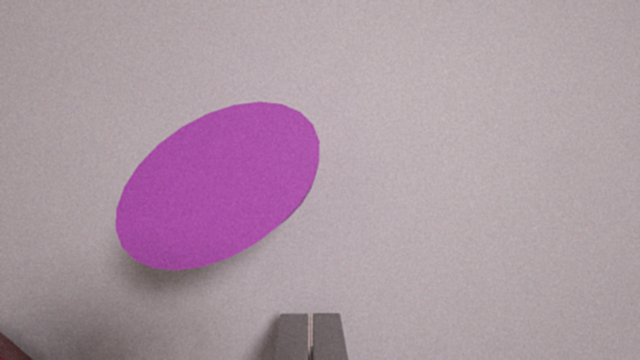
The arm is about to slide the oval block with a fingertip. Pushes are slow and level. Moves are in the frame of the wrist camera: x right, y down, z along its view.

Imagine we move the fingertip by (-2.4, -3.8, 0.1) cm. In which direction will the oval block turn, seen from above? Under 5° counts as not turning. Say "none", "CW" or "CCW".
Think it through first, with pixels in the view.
The push goes from (310, 326) to (243, 219).
In the view, it goes mostly up.
The center of mass is at (235, 187). Projected to the push's height, it's at (244, 189).
The push's line passes left of the center of mass.
Pushing up, left of the center of mass, turns it clockwise.
Answer: CW

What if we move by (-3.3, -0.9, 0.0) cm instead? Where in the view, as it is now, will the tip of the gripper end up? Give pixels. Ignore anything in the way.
(217, 301)

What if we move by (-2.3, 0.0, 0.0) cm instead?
(244, 326)
